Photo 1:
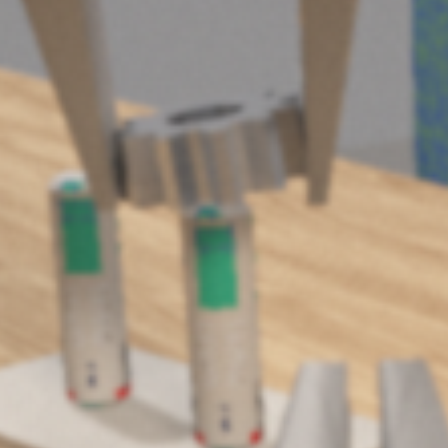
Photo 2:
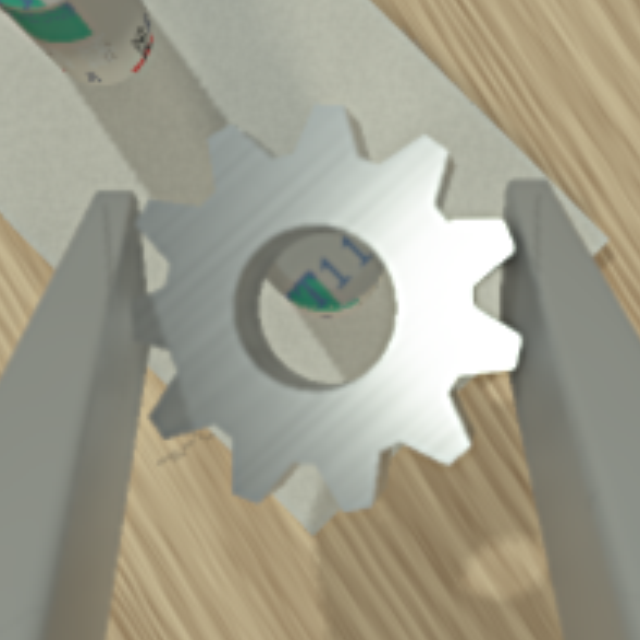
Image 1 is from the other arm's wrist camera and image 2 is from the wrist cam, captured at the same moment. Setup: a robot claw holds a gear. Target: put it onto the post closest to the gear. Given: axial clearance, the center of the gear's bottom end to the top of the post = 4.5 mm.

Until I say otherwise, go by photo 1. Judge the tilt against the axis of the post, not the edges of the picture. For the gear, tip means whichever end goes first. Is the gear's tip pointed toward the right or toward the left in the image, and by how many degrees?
Toward the right, 7°

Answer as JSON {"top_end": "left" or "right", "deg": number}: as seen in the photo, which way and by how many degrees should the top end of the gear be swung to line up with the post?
{"top_end": "right", "deg": 7}

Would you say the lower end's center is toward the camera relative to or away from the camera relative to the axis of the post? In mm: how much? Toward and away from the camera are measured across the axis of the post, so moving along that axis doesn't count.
toward, 7 mm

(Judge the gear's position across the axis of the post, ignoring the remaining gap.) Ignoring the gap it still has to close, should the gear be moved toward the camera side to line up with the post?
No
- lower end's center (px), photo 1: (217, 184)
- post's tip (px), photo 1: (215, 201)
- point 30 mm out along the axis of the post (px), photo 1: (205, 35)
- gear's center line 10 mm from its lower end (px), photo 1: (207, 129)
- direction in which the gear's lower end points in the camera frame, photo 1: [0.16, 0.92, 0.35]
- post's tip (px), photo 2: (322, 237)
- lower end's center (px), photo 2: (334, 307)
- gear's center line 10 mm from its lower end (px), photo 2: (319, 307)
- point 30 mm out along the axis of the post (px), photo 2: (315, 208)
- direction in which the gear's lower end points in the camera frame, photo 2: [0.15, 0.04, 0.99]
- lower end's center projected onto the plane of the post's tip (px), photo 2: (334, 308)
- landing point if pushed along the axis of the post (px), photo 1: (219, 209)
